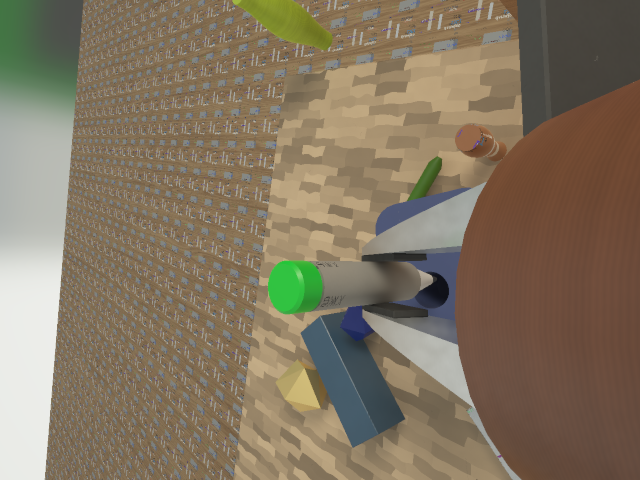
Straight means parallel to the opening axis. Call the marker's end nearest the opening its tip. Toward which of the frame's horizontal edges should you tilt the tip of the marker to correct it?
Toward the top edge

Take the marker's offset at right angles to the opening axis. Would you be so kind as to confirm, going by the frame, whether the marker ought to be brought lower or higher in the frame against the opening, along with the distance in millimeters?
Lower, 4.7 mm

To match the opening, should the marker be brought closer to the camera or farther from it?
Farther

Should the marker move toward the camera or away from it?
away

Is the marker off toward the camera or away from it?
toward

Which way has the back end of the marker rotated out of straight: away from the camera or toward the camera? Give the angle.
Away from the camera, 10°

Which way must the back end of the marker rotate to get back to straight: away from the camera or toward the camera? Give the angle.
Toward the camera, 10°
